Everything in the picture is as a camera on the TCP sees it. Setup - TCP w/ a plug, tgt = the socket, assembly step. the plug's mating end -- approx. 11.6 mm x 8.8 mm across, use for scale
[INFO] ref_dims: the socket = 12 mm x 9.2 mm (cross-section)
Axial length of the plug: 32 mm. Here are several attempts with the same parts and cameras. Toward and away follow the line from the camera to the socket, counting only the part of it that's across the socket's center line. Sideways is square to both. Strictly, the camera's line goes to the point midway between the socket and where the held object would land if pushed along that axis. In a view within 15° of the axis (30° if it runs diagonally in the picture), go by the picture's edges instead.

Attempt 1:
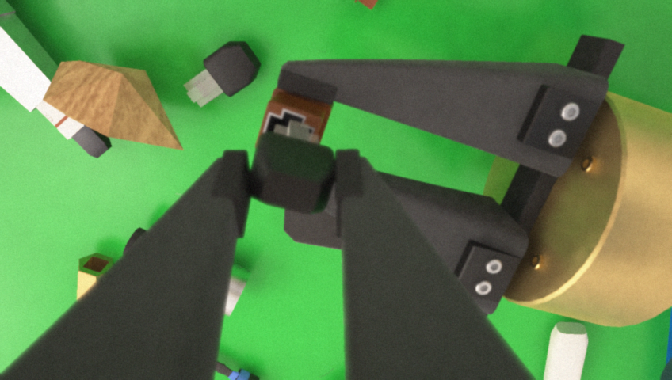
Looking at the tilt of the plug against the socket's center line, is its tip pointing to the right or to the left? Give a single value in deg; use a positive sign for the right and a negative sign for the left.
-8.5
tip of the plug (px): (294, 140)

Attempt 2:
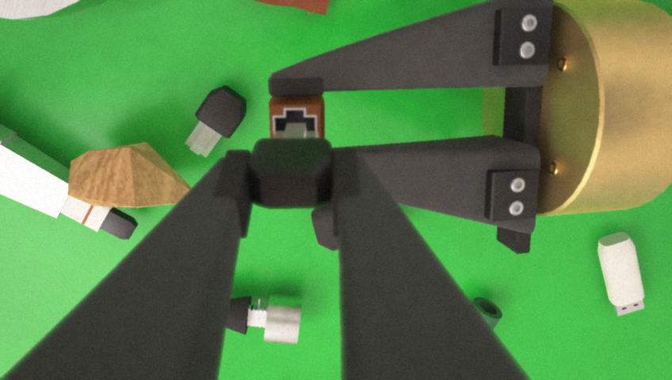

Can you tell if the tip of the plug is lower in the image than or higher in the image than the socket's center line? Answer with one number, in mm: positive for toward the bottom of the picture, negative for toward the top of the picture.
1.5

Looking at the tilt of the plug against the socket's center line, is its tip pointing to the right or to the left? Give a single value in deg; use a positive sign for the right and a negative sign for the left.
1.2
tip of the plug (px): (297, 142)

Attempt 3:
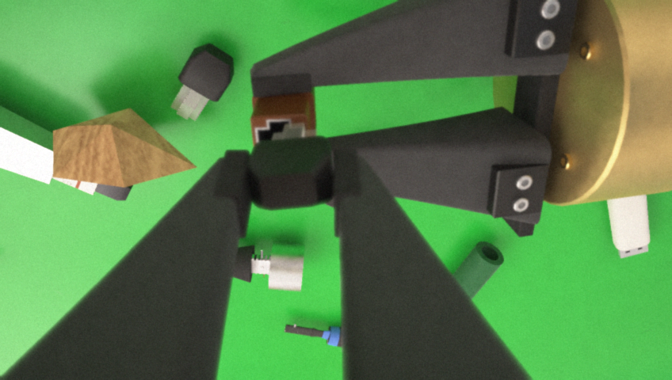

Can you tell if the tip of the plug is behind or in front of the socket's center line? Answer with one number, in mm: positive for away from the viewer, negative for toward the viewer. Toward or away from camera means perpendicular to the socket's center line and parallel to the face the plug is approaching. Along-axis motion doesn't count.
-1.3

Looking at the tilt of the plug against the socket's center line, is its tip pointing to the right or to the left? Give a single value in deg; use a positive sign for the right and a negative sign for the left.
1.2
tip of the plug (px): (297, 142)

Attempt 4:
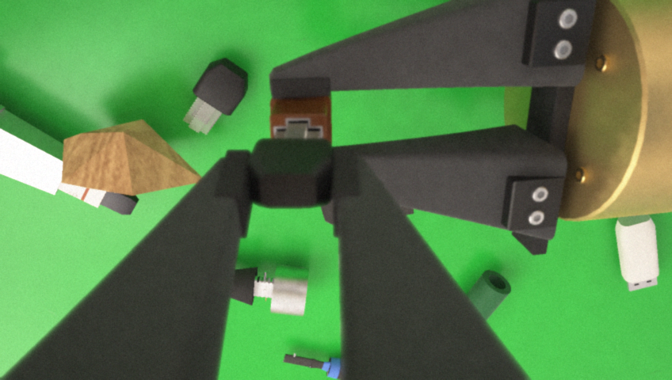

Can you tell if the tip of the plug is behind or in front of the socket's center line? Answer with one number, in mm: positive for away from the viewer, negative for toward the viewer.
0.0

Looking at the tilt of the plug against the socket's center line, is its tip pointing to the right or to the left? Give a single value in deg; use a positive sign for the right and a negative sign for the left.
0.7
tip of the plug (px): (298, 143)

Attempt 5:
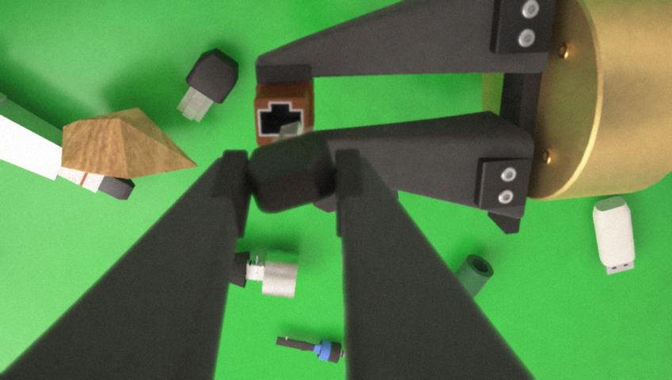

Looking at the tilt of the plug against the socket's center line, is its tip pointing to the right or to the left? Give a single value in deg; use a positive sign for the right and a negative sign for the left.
0.0
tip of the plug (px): (297, 142)

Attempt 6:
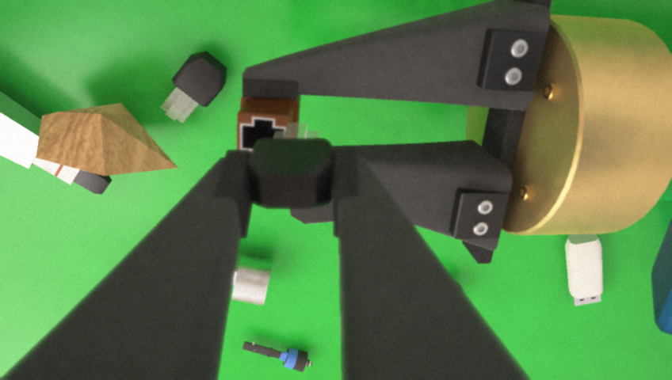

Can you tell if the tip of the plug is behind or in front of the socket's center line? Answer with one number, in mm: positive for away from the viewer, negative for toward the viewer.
-5.7

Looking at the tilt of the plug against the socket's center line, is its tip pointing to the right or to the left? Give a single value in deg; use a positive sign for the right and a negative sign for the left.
0.4
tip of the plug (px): (298, 142)

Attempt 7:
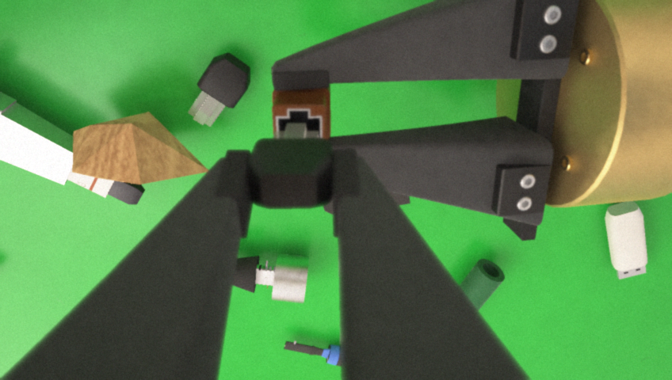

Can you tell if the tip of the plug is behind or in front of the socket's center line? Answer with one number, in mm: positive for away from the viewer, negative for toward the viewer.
0.0

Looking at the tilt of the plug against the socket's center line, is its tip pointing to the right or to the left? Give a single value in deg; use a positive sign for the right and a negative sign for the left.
0.0
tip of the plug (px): (297, 142)

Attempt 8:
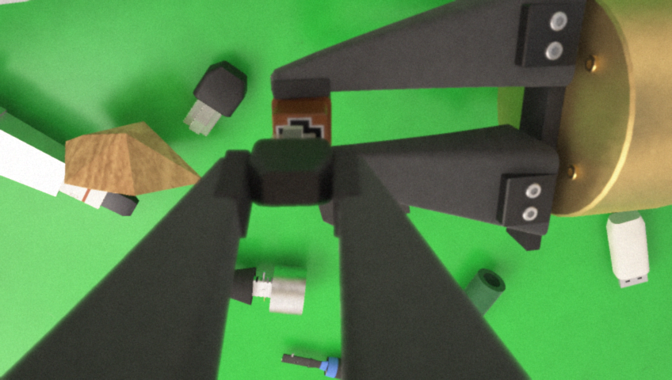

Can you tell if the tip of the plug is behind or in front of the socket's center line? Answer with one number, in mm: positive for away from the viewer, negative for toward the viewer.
0.0

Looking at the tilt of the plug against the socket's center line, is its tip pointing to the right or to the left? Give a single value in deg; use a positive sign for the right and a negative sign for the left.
-1.3
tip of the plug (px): (293, 145)
